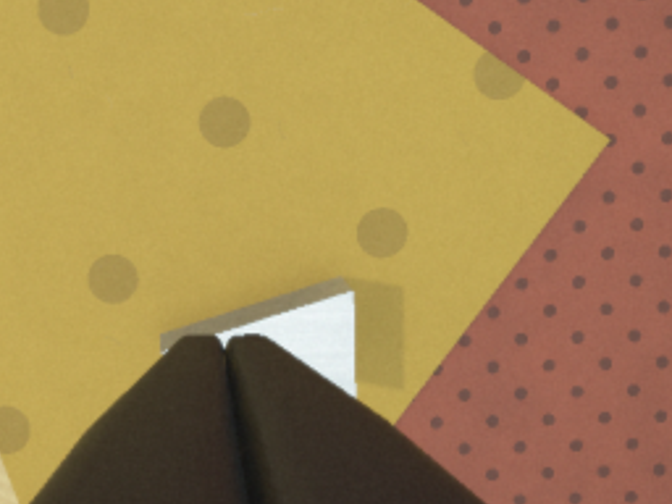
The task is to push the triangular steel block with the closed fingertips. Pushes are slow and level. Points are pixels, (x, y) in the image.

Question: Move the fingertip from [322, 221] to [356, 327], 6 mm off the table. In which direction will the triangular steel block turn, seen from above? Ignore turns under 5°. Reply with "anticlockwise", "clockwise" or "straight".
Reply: clockwise
